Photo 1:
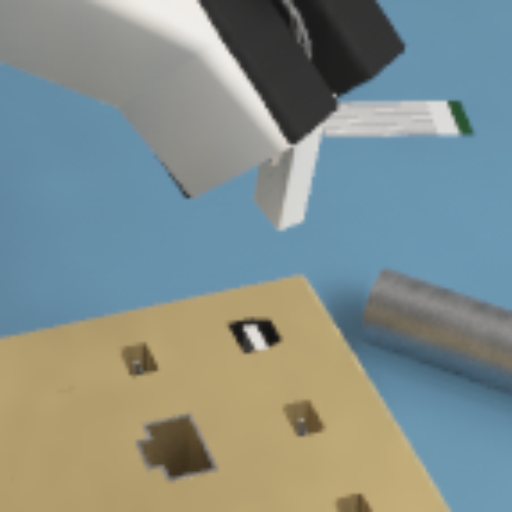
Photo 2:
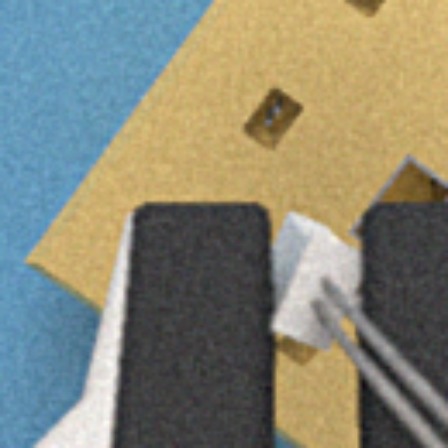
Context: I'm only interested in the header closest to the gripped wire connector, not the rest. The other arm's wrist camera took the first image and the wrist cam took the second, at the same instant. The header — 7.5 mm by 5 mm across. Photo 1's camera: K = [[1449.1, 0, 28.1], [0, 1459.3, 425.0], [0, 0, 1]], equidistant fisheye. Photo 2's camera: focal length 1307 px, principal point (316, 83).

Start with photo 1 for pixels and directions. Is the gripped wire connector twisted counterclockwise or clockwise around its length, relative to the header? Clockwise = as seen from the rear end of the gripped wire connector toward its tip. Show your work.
Across its tip, its midline runs from (264, 215) to (290, 206)
Matched to the header, that would run from (263, 213) to (292, 208)
So it's rolled about 12° counterclockwise
Answer: counterclockwise
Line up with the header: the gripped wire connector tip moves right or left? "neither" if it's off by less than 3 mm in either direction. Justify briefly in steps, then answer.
Tip at (277, 210), header at (303, 418)
Gap along the axis ≈ 41.0 mm
Pushed straight in, it lands at (265, 419)
Its miss has a component of 37.8 px left
Scale that way ≈ 6.17 px/mm
Offset = 37.8 / 6.17 = 6.1 mm
Answer: right
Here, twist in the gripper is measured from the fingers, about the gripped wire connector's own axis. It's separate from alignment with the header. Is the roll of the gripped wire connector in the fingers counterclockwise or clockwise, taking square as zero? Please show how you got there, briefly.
Across its tip, its midline runs from (264, 215) to (290, 206)
Square in the fingers, that would run from (269, 219) to (286, 202)
So it's rolled about 24° clockwise
Answer: clockwise
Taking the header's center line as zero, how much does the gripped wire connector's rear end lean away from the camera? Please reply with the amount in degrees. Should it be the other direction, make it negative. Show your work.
If it were straight, the gripped wire connector would be seen about 54° from end-on
It's seen about 44° from end-on
Its rear end leans 54 - 44 = 10° closer to the camera, so its tip points farther from the camera
Answer: -10
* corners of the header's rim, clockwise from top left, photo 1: (280, 406), (308, 399), (326, 430), (297, 437)
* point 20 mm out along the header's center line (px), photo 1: (311, 322)
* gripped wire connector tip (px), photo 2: (295, 251)
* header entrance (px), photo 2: (272, 119)
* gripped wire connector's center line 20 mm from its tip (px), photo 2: (315, 283)
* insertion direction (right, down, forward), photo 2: [0.01, -0.18, 0.98]
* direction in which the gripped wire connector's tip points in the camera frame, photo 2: [-0.10, -0.01, 0.99]
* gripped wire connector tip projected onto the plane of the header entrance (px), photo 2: (302, 155)
